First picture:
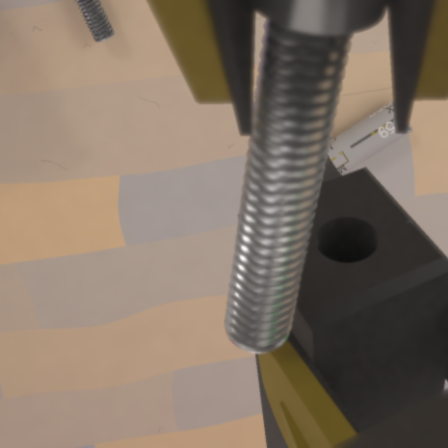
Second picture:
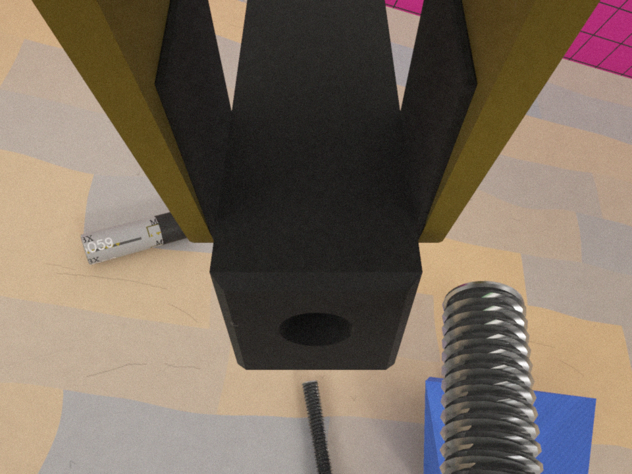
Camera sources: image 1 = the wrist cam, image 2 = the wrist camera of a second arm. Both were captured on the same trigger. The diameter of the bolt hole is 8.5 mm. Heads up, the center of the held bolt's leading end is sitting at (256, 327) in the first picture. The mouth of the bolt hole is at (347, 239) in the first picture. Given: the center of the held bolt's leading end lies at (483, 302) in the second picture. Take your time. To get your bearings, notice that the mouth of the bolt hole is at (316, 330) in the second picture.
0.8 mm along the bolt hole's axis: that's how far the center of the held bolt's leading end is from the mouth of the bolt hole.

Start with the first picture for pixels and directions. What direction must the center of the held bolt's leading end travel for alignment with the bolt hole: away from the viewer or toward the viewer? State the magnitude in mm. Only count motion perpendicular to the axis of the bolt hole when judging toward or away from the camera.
Away, 14.1 mm

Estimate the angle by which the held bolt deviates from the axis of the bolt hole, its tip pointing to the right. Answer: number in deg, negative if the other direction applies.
-11

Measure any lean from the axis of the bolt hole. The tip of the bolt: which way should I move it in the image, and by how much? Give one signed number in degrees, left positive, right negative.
-11°

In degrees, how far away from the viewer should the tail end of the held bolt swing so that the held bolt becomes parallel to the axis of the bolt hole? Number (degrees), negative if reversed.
+1
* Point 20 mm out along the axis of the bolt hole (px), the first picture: (345, 119)
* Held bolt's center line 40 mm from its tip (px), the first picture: (307, 36)
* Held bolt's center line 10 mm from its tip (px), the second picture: (487, 396)
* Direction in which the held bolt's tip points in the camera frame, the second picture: [0.17, -0.75, 0.65]
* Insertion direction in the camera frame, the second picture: [0.00, -0.81, 0.59]
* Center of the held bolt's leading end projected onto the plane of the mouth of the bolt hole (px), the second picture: (481, 295)
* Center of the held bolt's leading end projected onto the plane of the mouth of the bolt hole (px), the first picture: (257, 331)

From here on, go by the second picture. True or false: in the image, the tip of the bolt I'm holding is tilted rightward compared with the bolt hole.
True

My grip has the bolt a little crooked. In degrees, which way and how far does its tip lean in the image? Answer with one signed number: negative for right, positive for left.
-9°
